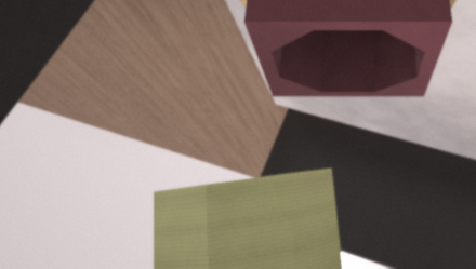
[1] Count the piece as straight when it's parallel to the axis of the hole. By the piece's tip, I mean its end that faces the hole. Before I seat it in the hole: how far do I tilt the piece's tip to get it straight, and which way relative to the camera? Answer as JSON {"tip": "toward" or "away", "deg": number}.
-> {"tip": "away", "deg": 12}

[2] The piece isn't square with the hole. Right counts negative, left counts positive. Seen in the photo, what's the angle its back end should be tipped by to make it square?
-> 9°

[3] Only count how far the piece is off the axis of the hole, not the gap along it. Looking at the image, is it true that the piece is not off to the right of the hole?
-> Yes

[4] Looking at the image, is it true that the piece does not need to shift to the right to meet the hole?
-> No
